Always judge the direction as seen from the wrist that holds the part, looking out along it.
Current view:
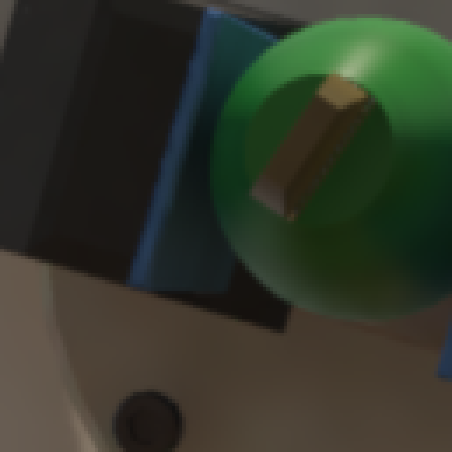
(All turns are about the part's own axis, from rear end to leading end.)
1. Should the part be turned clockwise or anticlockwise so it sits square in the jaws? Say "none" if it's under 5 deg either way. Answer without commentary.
Clockwise
